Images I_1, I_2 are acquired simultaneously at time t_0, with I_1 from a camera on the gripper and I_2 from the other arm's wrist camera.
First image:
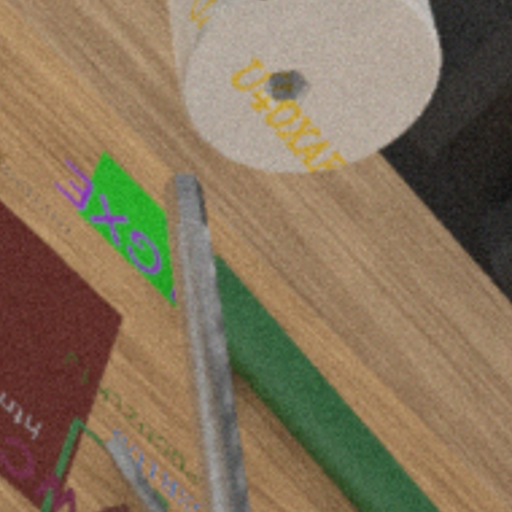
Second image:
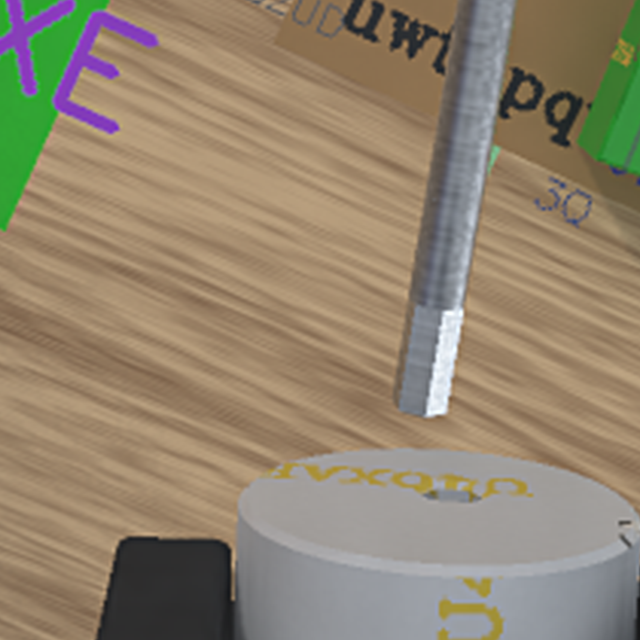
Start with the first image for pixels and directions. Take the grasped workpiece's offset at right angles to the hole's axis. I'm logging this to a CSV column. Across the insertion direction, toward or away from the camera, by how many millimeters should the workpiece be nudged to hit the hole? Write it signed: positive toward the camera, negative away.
11
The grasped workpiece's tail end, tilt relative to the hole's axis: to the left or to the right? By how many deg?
right, 1°
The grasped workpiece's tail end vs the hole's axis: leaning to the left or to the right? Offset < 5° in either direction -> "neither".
neither
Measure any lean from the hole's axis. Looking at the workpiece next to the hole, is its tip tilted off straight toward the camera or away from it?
Its tip is tilted off away from the camera.
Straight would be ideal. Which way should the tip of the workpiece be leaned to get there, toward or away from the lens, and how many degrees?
Toward the lens, 8°
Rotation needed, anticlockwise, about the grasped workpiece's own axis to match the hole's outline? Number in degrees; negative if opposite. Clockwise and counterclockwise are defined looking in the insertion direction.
11
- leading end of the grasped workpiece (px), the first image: (182, 186)
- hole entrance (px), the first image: (285, 89)
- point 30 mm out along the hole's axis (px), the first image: (319, 278)
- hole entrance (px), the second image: (452, 490)
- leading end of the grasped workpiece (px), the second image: (417, 409)
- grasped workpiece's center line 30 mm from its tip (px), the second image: (474, 75)
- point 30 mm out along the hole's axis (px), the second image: (473, 110)
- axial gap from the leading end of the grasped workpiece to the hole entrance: 2 mm
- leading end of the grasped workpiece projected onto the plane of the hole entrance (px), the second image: (416, 430)
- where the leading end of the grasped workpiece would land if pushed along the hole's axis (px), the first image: (181, 175)
